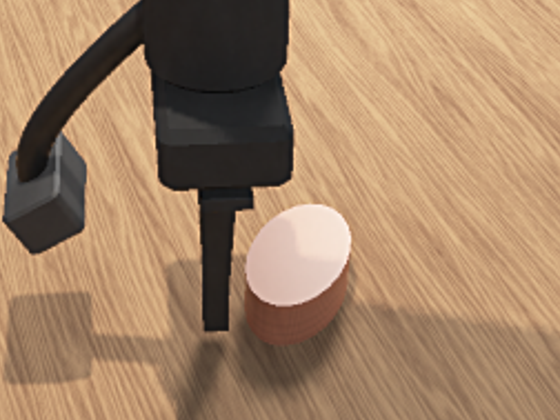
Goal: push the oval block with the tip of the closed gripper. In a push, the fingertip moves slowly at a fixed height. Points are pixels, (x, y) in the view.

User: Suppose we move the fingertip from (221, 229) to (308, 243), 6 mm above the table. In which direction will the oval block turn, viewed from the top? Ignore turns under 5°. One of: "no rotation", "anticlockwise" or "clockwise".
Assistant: clockwise
